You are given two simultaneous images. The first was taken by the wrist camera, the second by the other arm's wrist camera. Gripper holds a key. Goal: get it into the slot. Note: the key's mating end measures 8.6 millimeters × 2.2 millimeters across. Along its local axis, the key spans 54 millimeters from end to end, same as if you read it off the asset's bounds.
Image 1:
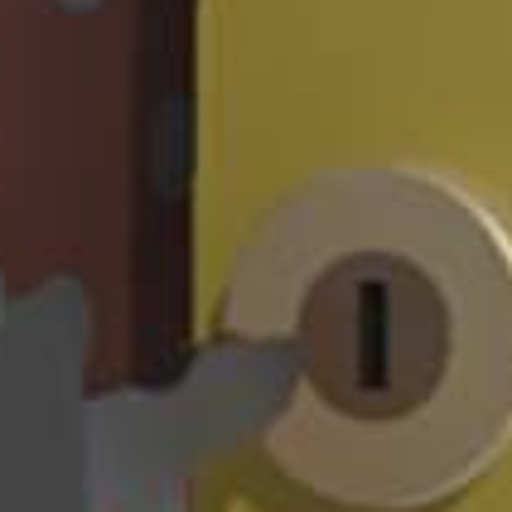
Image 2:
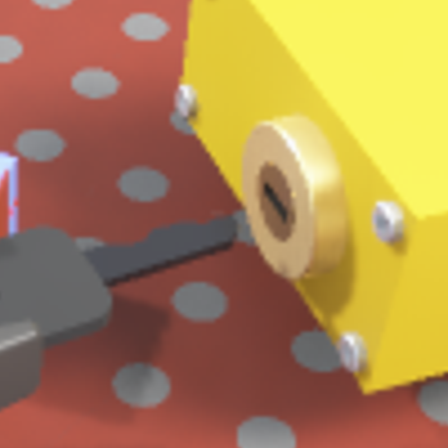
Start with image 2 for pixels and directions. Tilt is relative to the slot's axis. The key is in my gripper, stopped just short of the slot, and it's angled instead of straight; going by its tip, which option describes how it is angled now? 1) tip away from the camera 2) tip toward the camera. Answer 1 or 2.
1
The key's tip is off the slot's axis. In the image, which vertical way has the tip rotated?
Up
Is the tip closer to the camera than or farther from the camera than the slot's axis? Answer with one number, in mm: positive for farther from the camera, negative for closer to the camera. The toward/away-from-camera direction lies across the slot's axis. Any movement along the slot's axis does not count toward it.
+2.3
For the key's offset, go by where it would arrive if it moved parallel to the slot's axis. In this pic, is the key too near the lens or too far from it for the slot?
Too far
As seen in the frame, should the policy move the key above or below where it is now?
Above
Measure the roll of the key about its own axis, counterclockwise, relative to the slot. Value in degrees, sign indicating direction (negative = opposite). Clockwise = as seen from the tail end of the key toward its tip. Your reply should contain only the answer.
0
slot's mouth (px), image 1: [373, 335]
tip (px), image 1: [293, 348]
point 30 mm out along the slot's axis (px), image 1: [167, 398]
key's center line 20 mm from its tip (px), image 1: [149, 423]
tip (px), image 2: [235, 224]
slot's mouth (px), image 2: [276, 202]
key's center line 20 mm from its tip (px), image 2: [136, 255]
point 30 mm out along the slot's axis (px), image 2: [120, 237]
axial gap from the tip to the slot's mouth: 7.6 mm
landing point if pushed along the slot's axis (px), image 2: [273, 215]
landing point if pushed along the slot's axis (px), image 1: [338, 335]
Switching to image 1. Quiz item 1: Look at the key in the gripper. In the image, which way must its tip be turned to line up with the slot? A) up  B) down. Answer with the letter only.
B
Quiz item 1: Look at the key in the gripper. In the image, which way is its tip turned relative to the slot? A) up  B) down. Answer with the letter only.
A
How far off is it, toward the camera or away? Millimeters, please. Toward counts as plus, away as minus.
-3.1 mm
